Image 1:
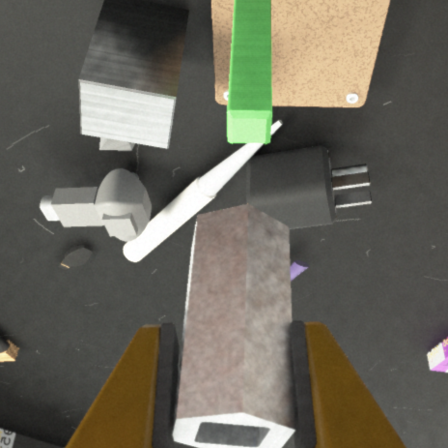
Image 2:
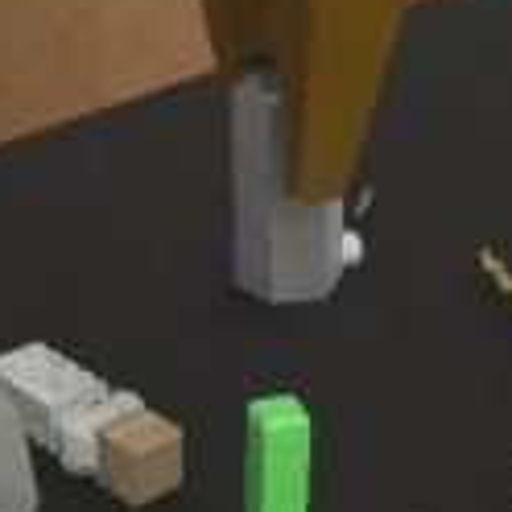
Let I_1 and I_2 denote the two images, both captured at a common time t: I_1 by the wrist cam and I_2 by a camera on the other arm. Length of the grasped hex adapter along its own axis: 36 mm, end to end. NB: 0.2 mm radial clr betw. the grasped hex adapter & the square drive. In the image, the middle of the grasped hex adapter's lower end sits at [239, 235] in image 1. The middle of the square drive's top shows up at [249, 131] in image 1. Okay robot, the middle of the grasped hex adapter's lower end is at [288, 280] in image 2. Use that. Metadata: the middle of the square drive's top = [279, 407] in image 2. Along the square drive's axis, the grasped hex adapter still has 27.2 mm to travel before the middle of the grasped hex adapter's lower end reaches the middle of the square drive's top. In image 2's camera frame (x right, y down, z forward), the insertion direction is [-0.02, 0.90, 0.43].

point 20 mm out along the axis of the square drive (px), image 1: [247, 203]
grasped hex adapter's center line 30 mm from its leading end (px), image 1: [232, 394]
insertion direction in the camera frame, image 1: [0.03, -0.81, 0.59]
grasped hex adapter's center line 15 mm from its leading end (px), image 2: [289, 202]
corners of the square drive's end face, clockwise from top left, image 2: [252, 400], [290, 393], [306, 414], [266, 421]
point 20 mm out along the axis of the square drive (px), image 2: [282, 313]
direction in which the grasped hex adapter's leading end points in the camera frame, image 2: [0.01, 0.90, 0.44]
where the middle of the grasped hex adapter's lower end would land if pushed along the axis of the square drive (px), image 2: [283, 410]
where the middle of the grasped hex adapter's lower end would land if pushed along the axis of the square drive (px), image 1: [242, 132]

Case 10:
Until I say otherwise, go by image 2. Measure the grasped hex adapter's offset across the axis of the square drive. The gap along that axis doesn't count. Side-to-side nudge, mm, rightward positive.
-1 mm

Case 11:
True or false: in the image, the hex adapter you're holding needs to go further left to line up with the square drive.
True

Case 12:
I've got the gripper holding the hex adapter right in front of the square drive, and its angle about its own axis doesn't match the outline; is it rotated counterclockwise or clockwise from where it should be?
It's rotated 9.5° clockwise from where it should be.

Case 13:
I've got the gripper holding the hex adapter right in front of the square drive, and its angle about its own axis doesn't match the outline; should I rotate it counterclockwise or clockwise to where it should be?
Rotate it 9.5° counterclockwise.

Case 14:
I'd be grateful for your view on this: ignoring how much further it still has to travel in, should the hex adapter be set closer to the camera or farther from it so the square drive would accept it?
farther

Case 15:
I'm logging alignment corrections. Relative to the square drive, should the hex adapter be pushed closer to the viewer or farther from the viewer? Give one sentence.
It should be pushed farther from the viewer.

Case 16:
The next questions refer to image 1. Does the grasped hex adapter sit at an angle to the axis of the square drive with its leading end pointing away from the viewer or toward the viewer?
away

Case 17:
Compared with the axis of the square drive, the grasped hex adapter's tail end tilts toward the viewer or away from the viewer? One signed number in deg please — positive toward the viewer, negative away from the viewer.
2.0
